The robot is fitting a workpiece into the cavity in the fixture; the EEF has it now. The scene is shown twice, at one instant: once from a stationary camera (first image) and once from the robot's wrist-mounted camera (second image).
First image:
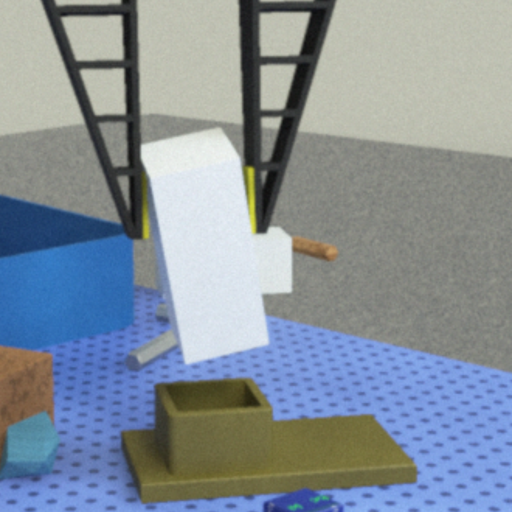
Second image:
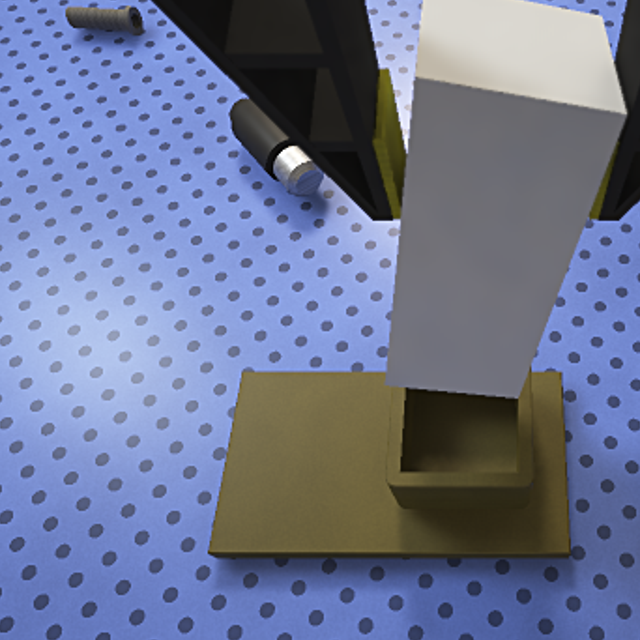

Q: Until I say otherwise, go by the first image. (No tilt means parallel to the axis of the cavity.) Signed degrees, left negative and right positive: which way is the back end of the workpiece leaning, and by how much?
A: -8.7°
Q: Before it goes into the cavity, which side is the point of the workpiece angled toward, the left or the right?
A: It's angled toward the right.
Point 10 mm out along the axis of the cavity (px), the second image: (459, 402)
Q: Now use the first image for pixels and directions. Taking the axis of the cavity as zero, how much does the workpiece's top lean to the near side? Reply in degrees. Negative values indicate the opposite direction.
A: 13.4
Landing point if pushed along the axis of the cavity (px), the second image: (459, 386)
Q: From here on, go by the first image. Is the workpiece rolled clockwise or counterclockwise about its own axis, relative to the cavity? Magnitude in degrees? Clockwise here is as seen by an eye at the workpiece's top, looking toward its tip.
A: 0.0°
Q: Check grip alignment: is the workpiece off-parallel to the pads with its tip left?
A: No
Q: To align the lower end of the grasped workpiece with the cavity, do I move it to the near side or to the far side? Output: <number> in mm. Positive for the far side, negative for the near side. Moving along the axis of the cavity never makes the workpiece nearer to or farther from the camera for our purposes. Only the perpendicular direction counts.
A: 8.8
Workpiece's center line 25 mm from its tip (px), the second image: (470, 263)
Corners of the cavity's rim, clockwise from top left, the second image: (406, 365), (517, 365), (519, 472), (399, 472)
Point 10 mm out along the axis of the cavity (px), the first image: (212, 369)
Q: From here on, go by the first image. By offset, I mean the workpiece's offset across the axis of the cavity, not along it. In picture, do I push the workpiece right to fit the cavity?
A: No
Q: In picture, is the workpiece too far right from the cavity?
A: Yes
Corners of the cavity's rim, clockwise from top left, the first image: (164, 385), (244, 380), (262, 406), (177, 411)
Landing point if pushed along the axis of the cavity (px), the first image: (218, 403)
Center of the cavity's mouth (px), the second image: (461, 417)
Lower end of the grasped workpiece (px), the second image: (453, 340)
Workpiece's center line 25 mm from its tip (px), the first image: (207, 272)
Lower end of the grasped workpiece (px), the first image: (218, 334)
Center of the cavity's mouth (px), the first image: (212, 395)
